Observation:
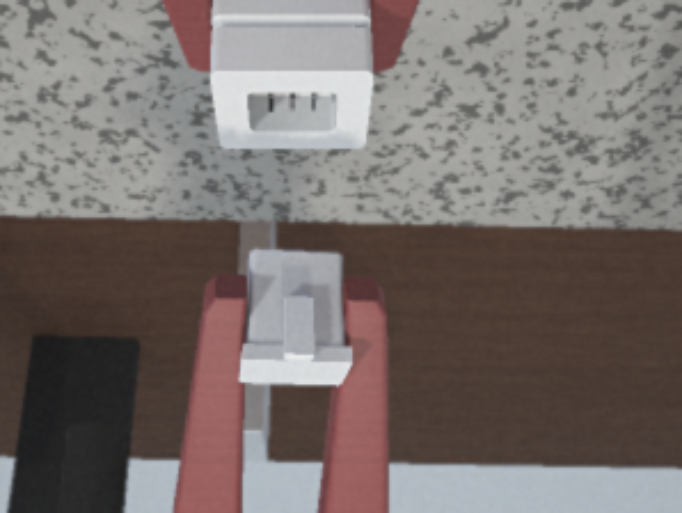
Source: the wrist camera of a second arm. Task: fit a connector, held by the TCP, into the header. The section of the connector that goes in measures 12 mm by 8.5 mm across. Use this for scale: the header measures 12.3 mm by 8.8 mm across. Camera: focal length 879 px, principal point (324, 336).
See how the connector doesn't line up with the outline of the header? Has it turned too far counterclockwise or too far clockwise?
clockwise
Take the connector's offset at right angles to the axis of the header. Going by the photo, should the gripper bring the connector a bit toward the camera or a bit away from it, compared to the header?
A bit toward the camera, 3.4 mm.
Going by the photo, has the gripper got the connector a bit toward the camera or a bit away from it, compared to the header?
A bit away from the camera, 3.4 mm.
